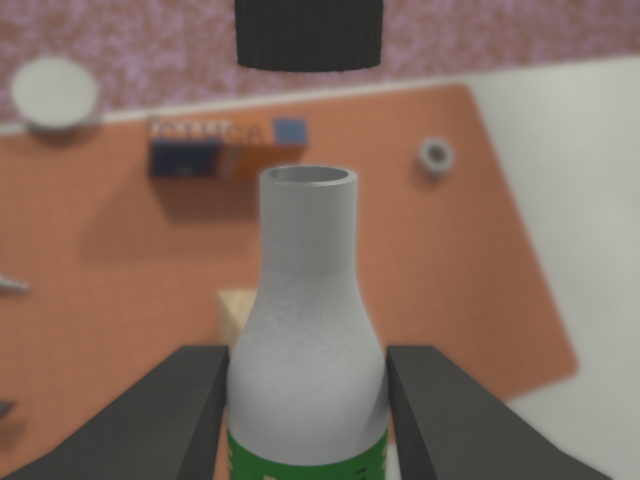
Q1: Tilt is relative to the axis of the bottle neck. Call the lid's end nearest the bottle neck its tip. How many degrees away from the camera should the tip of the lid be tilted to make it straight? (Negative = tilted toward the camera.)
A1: -6°
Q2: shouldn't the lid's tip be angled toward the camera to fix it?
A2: yes
